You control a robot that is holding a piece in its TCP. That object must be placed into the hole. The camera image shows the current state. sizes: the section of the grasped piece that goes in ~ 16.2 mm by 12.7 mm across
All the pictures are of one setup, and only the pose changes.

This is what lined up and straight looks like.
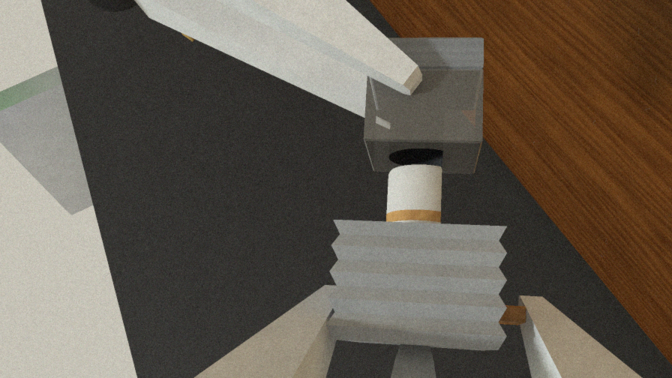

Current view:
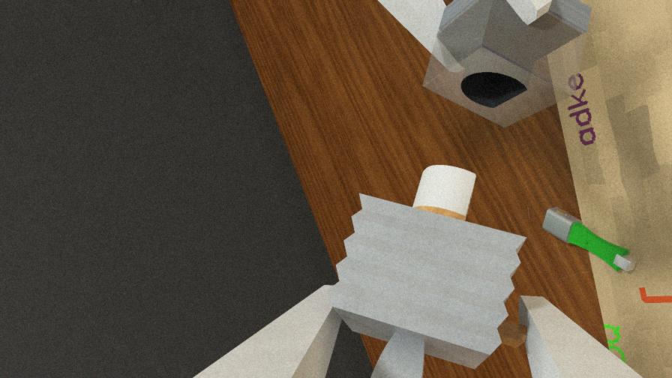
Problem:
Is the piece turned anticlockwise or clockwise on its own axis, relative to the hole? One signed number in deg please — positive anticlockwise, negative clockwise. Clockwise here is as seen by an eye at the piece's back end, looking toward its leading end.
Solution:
30

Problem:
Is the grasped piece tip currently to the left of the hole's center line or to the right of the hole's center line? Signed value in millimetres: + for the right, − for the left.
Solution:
-3.9

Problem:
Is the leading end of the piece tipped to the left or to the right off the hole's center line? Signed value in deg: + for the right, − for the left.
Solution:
1

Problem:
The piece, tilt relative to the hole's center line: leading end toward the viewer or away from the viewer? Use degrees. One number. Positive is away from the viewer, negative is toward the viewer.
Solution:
-2
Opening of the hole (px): [494, 91]
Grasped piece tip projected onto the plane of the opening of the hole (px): [475, 100]

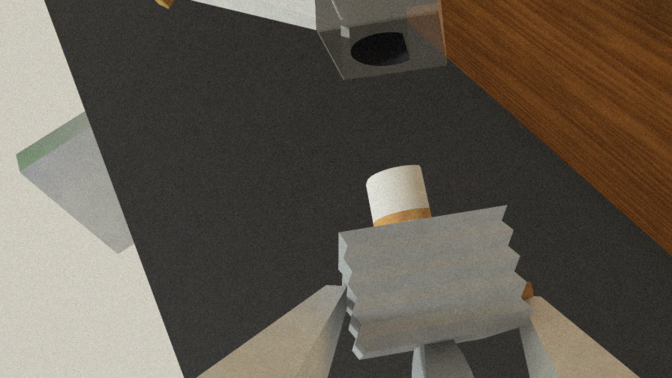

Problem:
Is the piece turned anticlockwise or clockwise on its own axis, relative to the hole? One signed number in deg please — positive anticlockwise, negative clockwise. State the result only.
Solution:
-14

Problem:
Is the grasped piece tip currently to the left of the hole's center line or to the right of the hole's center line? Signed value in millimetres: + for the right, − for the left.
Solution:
0.7

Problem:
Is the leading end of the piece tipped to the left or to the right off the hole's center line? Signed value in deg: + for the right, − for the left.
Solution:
-7

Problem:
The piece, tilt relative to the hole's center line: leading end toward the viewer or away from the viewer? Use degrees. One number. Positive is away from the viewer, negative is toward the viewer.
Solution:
1
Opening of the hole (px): [386, 49]
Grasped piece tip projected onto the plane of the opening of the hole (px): [391, 77]

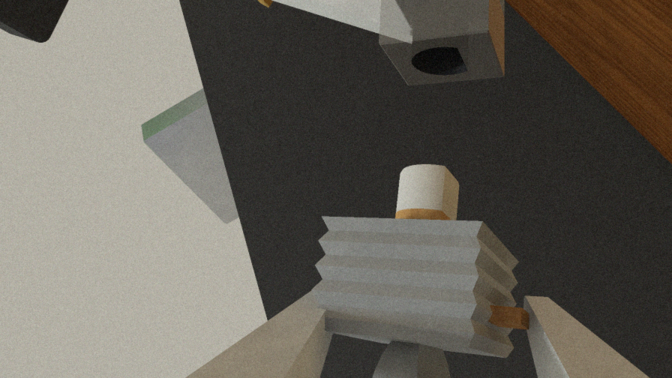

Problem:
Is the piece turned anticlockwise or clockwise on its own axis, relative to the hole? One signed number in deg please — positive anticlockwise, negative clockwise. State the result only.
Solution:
3

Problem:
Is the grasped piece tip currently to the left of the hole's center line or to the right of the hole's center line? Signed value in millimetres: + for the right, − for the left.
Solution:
-1.6

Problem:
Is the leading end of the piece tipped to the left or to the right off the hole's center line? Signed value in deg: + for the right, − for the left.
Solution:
3

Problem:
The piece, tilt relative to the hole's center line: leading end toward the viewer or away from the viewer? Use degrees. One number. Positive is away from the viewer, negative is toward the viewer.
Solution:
1
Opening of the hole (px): [444, 61]
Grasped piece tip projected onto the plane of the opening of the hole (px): [437, 59]

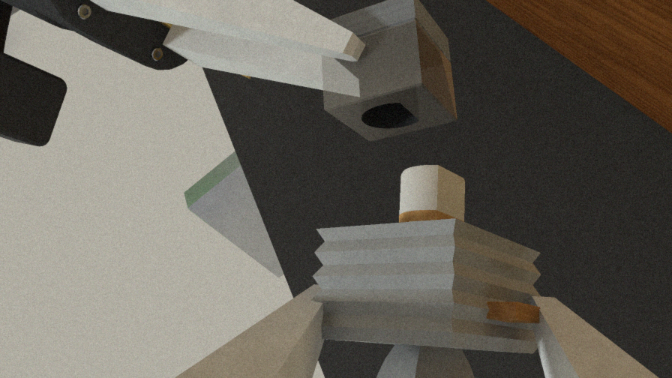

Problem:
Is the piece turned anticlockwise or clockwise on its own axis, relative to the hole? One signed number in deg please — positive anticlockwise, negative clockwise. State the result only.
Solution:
10

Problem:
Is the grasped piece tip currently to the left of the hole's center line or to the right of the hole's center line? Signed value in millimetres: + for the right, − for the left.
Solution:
9.0

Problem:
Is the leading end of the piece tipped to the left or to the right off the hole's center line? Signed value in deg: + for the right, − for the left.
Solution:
7

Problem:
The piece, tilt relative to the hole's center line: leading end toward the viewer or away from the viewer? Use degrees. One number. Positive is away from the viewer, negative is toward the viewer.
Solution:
-3
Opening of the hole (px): [392, 116]
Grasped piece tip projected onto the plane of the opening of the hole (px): [427, 102]

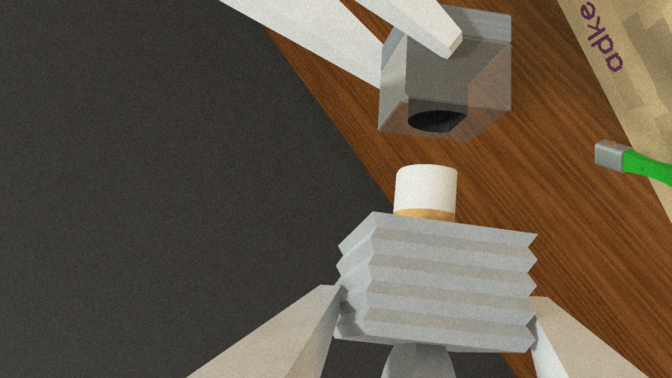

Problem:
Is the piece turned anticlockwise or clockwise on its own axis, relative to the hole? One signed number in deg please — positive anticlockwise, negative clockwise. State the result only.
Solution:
1

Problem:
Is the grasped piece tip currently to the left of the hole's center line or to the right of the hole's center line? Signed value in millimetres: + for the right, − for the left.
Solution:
-2.1

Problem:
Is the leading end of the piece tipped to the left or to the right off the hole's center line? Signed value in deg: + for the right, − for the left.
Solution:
2

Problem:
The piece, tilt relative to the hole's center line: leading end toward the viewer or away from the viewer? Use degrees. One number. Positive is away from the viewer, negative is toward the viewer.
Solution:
2
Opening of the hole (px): [440, 122]
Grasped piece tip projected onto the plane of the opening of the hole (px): [432, 114]
